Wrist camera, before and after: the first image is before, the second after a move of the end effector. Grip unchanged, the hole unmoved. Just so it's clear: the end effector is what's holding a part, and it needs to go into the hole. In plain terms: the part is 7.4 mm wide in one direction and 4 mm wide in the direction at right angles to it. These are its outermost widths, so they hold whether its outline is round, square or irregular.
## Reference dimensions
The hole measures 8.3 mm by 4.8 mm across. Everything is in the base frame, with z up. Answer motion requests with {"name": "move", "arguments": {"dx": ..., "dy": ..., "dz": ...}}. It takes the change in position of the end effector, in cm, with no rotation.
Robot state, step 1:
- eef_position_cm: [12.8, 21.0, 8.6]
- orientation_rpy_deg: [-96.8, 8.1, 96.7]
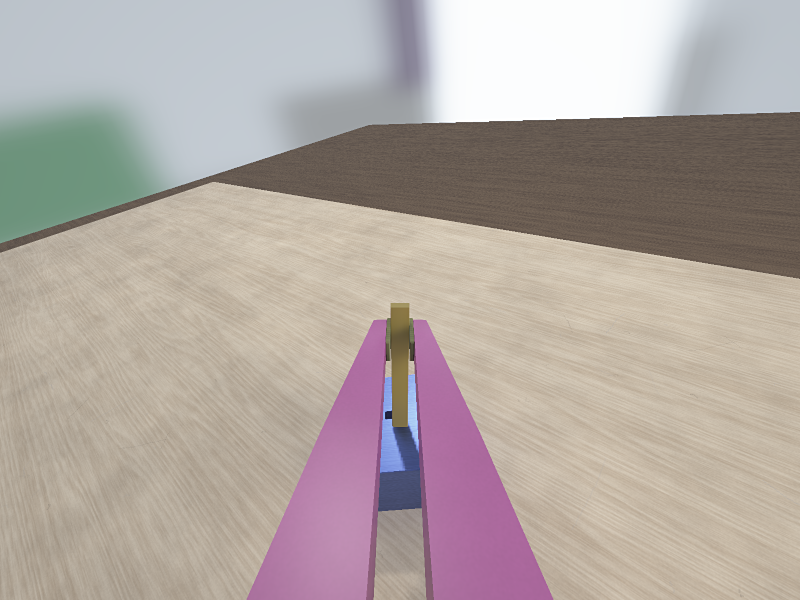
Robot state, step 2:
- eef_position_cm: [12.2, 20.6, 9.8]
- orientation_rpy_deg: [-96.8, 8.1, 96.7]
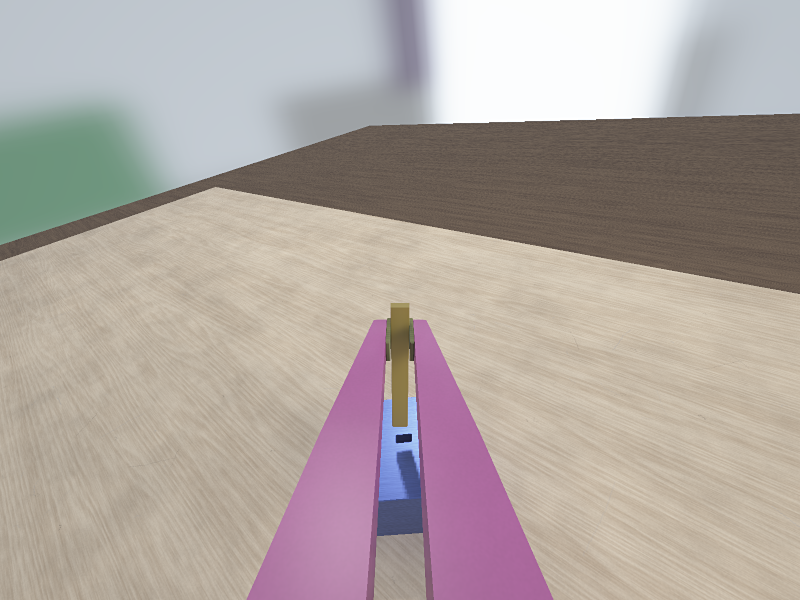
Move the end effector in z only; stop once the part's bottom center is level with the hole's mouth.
{"name": "move", "arguments": {"dx": 0.0, "dy": 0.0, "dz": -1.2}}
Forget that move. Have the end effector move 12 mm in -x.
{"name": "move", "arguments": {"dx": -1.2, "dy": 0.0, "dz": 0.0}}
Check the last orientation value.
[-96.8, 8.1, 96.7]
